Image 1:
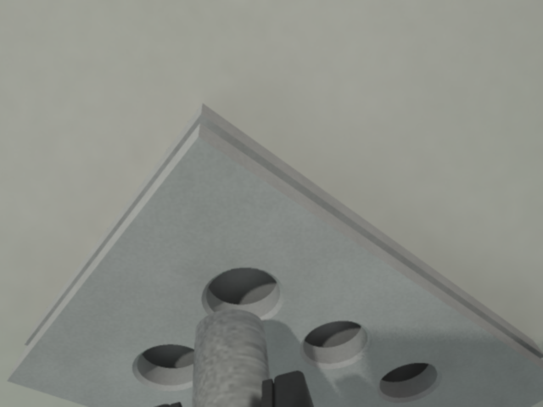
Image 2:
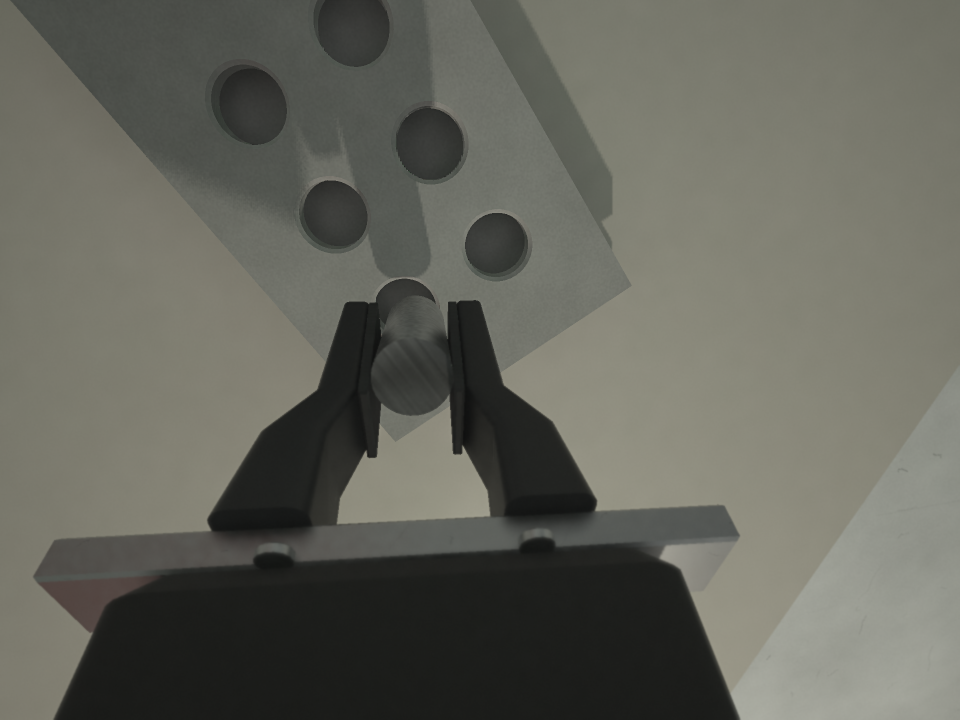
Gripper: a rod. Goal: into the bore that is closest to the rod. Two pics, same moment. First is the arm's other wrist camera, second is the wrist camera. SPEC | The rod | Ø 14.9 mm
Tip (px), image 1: (230,331)
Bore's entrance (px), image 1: (243,298)
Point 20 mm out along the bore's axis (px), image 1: (247,373)
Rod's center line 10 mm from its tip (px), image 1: (231,374)
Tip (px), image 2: (415,323)
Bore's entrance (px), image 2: (405,310)
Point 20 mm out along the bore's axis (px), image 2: (402,331)
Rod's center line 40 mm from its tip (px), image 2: (413,369)
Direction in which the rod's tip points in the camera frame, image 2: [-0.10, -0.29, 0.95]
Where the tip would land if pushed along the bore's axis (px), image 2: (416,313)
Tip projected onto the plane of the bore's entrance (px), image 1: (229,299)

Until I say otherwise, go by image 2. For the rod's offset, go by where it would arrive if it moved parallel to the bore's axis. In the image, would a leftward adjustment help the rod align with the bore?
Yes

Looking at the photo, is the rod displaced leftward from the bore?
No

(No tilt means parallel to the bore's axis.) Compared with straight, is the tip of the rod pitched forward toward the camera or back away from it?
The tip is pitched back away from the camera.

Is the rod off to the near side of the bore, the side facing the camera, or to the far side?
far

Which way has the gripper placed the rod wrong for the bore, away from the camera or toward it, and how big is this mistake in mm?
Away from the camera, 1 mm.

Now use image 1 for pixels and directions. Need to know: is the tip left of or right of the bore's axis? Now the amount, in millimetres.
Left, 3 mm

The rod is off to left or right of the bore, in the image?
Left

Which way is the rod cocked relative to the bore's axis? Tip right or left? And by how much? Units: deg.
Left, 1°
